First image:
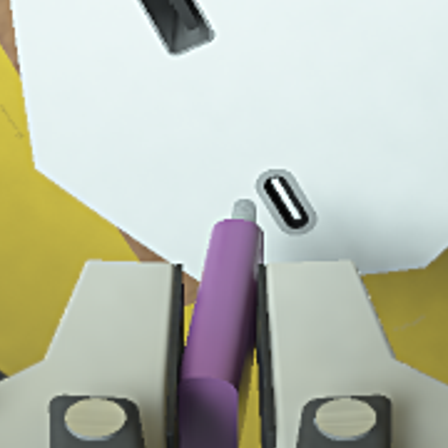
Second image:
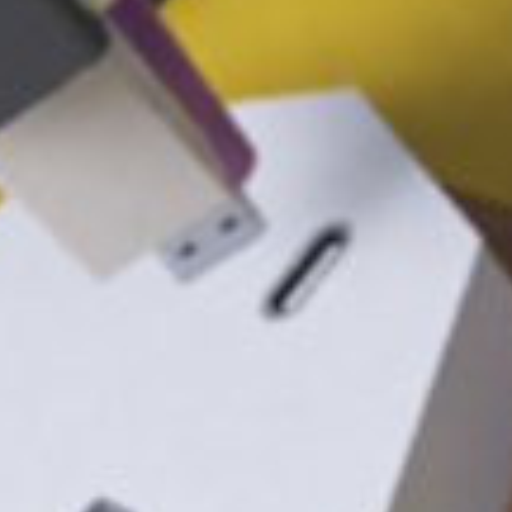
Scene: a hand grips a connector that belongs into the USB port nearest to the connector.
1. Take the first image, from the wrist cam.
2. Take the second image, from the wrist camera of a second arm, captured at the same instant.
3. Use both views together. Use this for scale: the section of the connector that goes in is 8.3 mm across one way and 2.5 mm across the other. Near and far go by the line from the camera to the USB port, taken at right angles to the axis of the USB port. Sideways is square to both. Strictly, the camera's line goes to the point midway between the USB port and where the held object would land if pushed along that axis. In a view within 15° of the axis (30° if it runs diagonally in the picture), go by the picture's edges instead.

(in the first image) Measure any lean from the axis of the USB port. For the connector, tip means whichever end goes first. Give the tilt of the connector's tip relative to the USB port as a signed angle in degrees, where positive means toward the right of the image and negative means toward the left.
+7°
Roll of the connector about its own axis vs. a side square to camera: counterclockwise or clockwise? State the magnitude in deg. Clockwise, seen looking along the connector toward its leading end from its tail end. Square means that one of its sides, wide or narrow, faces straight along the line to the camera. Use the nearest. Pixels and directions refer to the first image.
counterclockwise, 7 degrees
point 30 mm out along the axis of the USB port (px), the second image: (98, 21)
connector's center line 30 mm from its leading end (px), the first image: (209, 414)
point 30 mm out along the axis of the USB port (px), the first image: (303, 358)
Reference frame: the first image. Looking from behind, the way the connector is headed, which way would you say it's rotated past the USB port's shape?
Clockwise.
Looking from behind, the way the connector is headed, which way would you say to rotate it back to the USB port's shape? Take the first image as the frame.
Counterclockwise.
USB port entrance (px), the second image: (306, 271)
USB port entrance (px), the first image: (286, 202)
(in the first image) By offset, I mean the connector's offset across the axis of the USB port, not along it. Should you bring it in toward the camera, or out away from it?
Out away from it
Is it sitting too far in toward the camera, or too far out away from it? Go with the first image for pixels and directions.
Too far in toward the camera
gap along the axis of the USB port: 10 mm
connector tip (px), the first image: (244, 226)
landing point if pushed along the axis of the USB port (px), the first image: (243, 180)
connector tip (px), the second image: (222, 252)
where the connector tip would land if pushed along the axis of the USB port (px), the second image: (290, 331)
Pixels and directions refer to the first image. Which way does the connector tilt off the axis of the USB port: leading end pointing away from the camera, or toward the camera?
toward
